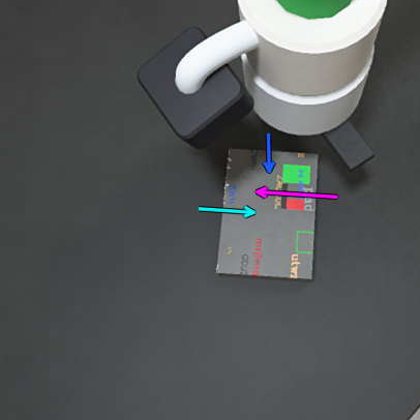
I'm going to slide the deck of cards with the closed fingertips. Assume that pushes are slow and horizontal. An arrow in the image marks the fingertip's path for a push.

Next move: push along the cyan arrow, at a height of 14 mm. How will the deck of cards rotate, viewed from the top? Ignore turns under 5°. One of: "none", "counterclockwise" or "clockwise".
none
